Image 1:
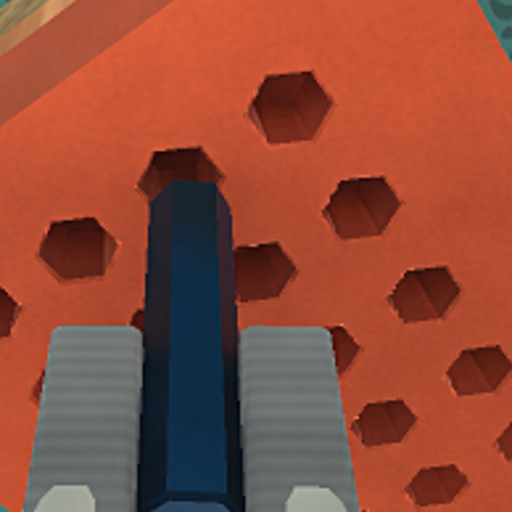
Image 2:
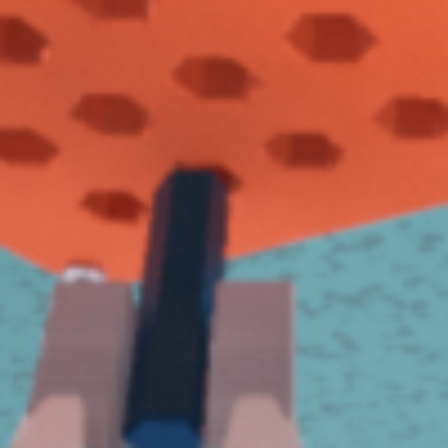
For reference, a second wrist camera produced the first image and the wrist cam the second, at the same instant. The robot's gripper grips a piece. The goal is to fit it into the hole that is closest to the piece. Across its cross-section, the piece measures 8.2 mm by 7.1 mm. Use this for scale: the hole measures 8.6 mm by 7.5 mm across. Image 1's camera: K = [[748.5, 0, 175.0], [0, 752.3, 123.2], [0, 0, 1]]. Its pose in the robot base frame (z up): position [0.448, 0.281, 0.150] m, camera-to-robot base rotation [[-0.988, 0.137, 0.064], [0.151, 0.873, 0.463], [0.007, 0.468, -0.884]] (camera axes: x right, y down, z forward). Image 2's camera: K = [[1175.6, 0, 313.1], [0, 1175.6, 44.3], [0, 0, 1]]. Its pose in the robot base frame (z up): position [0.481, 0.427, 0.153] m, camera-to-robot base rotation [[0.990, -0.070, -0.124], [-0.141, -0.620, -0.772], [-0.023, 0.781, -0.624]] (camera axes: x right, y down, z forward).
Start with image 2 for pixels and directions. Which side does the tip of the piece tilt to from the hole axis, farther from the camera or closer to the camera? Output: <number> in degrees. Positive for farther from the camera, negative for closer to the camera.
15.6
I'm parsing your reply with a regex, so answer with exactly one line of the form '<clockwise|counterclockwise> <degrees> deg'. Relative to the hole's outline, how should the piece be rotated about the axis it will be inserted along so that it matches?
counterclockwise 10.9 deg
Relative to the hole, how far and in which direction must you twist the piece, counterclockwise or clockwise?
Twist it 10.9° counterclockwise.
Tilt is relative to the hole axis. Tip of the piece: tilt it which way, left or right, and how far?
2.4° to the right
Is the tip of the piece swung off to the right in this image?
No.
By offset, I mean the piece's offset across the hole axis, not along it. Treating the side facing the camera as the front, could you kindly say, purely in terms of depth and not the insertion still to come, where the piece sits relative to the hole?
In front of it
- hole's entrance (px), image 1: (180, 183)
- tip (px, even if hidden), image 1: (190, 202)
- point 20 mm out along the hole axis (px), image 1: (199, 312)
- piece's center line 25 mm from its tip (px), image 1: (191, 446)
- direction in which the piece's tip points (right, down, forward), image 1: [0.01, -0.65, 0.76]
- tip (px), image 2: (192, 189)
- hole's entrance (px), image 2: (204, 182)
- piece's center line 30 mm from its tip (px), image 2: (165, 439)
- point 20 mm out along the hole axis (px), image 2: (175, 360)
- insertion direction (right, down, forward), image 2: [0.09, -0.81, 0.59]
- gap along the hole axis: 2 mm
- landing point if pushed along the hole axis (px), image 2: (195, 175)
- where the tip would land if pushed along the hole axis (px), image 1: (189, 194)
